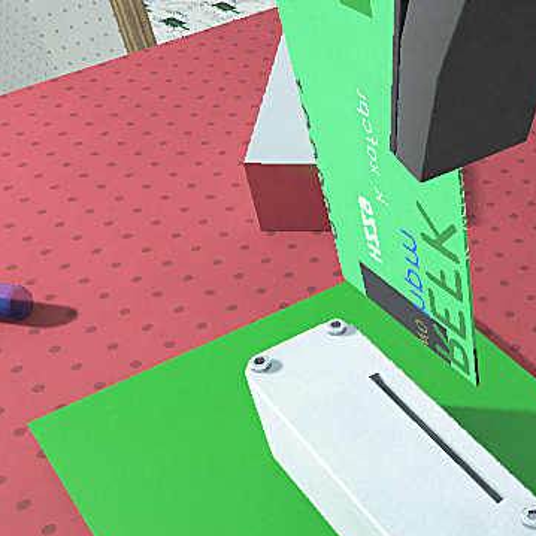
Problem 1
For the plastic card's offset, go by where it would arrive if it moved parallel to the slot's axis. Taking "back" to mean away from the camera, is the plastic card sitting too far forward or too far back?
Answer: too far back
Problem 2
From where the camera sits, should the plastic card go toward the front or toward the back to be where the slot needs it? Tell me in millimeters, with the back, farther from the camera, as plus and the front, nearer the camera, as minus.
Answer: -8.5 mm
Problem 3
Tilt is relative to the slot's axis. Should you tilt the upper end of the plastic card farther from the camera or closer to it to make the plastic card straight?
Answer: closer
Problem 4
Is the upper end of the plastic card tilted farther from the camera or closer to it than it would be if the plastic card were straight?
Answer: farther
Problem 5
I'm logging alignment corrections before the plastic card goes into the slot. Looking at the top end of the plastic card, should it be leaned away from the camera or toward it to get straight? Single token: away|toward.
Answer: toward
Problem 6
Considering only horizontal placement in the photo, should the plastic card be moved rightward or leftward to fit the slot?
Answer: It should be moved rightward.
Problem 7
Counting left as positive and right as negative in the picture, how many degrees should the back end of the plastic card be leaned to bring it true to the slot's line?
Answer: -4°
